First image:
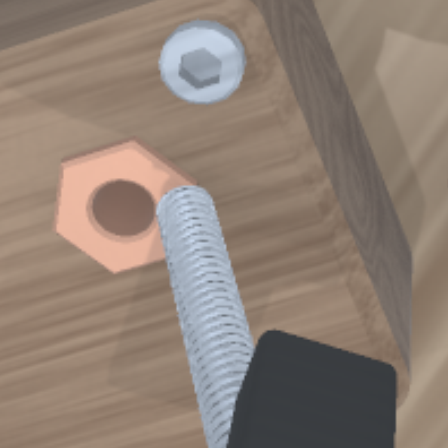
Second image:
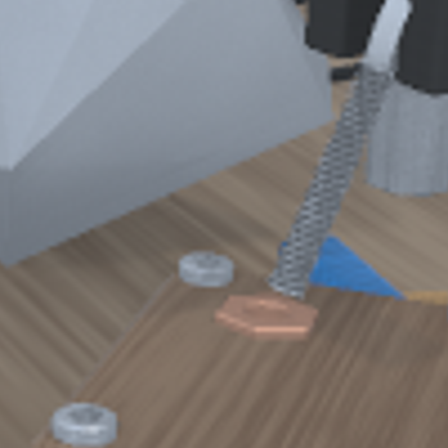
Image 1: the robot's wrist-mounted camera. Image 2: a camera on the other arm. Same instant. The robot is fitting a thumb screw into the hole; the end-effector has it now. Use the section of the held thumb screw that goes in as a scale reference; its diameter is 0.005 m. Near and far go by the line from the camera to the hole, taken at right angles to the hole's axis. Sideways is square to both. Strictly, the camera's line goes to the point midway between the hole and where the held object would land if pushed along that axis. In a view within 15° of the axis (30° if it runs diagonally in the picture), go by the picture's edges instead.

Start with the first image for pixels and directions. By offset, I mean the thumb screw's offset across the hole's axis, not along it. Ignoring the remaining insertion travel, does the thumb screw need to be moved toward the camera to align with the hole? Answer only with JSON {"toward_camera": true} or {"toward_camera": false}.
{"toward_camera": false}
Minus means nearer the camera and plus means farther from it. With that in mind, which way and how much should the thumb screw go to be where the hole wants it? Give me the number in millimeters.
+2.8 mm
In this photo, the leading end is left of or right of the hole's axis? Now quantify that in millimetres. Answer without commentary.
Right, 4.8 mm
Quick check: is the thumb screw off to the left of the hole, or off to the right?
It's off to the right.
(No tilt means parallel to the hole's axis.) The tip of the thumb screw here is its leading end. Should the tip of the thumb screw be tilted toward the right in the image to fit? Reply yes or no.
yes
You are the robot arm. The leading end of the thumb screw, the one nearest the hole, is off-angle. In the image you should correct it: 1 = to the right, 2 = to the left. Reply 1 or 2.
1
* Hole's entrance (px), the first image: (122, 211)
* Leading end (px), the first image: (184, 206)
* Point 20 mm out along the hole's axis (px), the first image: (66, 352)
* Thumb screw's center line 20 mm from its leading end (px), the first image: (227, 378)
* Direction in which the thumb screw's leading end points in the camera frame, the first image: [-0.30, -0.48, 0.82]
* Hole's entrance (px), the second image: (267, 310)
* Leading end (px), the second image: (284, 289)
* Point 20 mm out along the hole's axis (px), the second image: (283, 148)
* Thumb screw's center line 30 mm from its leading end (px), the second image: (383, 56)
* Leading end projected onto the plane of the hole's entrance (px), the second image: (284, 297)
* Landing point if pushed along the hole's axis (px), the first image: (186, 201)
